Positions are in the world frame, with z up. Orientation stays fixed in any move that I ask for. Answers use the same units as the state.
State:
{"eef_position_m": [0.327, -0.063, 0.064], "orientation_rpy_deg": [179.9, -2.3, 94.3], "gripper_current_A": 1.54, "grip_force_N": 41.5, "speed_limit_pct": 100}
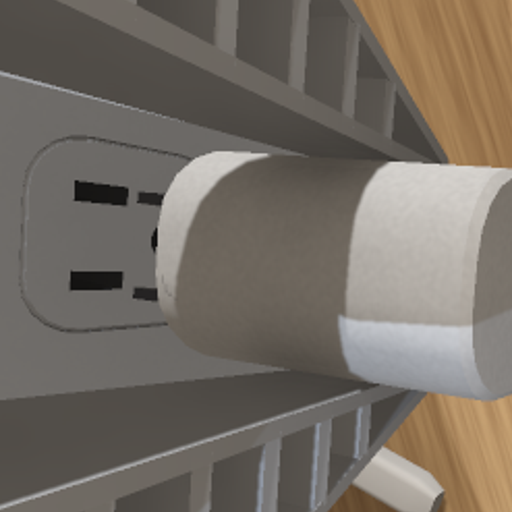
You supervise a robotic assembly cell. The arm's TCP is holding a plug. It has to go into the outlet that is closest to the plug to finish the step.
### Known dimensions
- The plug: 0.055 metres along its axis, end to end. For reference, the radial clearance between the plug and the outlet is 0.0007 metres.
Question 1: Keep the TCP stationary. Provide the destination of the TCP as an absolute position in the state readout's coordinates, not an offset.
[0.327, -0.063, 0.064]
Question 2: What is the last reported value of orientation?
[179.9, -2.3, 94.3]
